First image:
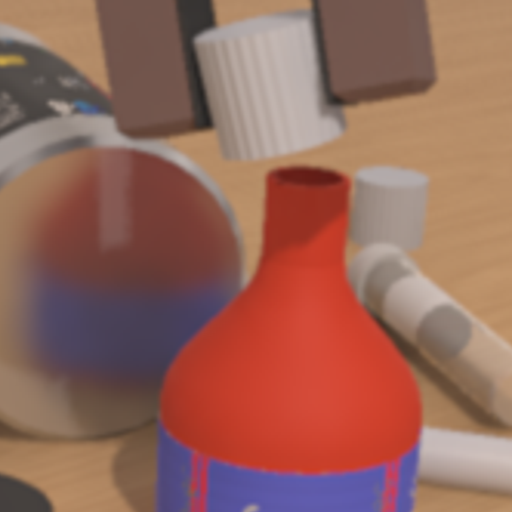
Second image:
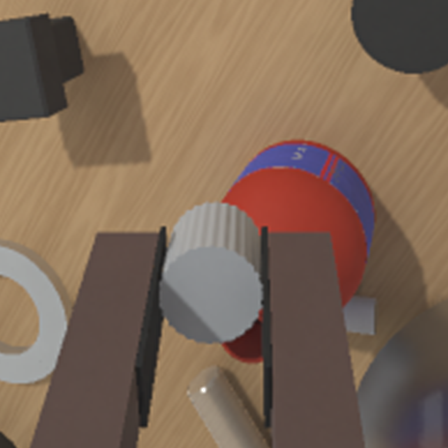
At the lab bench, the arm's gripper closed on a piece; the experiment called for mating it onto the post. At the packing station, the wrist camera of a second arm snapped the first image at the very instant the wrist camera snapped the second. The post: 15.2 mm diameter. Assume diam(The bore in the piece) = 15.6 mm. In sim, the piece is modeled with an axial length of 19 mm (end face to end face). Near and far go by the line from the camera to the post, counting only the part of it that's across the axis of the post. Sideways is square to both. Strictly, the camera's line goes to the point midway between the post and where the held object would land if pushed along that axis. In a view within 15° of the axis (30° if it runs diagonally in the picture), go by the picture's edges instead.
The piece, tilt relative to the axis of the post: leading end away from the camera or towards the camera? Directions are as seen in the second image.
away

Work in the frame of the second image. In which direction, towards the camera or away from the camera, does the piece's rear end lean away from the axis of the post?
towards

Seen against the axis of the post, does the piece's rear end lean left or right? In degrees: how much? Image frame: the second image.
right, 15°

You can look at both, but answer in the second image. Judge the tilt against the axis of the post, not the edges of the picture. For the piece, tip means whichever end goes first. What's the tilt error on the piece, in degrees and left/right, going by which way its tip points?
15° left

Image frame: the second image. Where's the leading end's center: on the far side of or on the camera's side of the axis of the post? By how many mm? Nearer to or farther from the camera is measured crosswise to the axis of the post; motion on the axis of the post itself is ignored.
camera's side, 27 mm

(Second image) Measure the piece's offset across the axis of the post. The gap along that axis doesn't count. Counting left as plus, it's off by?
16 mm

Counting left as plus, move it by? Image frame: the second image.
-16 mm
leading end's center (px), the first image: (284,141)
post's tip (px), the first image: (308,176)
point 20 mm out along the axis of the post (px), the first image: (317,63)
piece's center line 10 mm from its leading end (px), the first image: (270,79)
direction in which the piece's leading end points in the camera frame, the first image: [0.22, 0.91, 0.34]
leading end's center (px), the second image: (215,245)
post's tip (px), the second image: (245,336)
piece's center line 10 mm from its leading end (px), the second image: (213,270)
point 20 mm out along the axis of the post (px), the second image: (218,394)
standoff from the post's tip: 14 mm
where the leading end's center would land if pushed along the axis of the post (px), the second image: (234,216)
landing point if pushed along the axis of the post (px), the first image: (278,225)

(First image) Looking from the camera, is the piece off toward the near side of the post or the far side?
Near side

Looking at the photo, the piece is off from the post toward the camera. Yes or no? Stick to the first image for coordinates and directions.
Yes
